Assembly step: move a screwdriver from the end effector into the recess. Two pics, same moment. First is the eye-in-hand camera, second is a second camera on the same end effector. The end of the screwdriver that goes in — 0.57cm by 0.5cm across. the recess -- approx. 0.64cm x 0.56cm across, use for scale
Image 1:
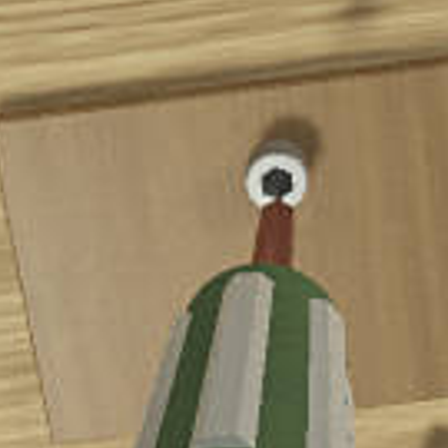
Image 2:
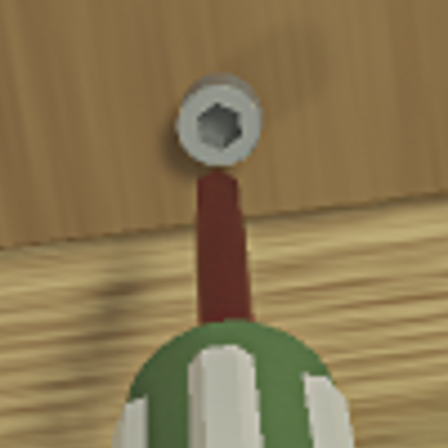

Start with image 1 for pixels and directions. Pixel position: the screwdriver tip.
(277, 214)
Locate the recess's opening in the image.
(276, 183)
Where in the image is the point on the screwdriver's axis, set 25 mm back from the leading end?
(272, 261)
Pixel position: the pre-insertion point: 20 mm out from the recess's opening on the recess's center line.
(279, 225)
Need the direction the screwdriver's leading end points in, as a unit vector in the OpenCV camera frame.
[0.05, -0.23, 0.97]
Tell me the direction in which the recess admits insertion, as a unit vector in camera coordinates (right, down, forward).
[0.00, -0.32, 0.95]
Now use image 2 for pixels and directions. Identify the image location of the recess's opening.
(219, 126)
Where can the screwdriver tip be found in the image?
(217, 190)
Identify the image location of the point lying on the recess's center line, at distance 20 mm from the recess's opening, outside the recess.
(214, 166)
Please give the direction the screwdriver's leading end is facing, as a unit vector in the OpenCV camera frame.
[-0.05, -0.40, 0.91]
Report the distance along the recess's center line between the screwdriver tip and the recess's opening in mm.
21.8 mm
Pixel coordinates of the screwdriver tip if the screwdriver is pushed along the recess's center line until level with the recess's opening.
(221, 145)
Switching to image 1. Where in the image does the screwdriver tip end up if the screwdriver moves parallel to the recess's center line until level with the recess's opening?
(275, 169)
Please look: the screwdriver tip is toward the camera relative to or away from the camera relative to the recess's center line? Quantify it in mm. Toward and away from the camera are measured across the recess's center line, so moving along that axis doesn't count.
Toward, 2.5 mm
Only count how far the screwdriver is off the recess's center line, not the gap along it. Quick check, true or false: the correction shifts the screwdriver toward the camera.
False
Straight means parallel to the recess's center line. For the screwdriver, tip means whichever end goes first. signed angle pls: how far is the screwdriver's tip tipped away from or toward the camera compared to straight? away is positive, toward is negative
+6°
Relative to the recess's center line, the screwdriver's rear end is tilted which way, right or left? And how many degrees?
Left, 3°
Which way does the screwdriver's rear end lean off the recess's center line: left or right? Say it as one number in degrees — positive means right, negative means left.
-3
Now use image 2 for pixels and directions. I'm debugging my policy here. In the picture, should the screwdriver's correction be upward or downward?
Upward
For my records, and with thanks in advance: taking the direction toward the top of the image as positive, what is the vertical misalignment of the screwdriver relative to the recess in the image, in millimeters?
-2.5 mm
